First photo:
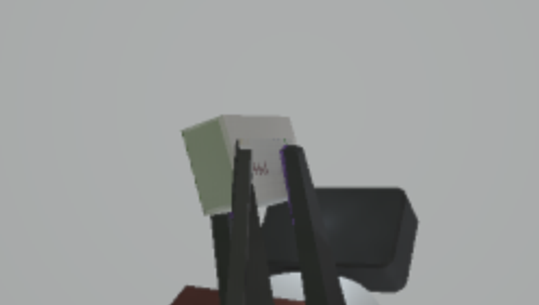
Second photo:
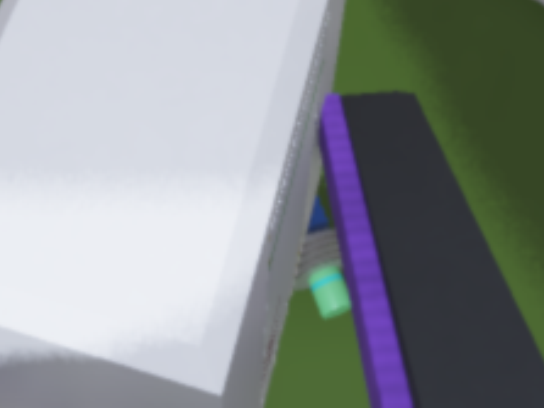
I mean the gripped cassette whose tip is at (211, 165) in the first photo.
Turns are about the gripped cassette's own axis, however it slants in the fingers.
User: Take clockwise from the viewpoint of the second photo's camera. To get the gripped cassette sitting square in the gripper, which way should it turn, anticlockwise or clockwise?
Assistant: Anticlockwise

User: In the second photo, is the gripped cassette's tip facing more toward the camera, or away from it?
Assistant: Away

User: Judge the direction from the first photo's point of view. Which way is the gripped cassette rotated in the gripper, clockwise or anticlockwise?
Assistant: Anticlockwise
